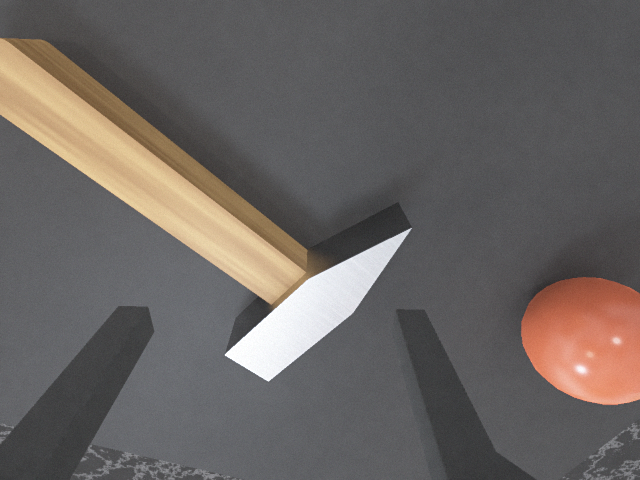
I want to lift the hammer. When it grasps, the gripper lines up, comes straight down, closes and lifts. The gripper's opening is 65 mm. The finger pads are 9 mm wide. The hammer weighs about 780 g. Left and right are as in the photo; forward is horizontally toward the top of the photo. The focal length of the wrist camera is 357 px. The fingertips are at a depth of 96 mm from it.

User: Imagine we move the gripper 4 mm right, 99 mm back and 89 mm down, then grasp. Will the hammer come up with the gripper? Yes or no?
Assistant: No

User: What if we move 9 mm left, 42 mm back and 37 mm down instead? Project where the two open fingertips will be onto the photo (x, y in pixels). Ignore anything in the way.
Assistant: (187, 339) and (344, 341)

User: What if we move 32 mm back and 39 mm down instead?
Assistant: (207, 317) and (367, 319)
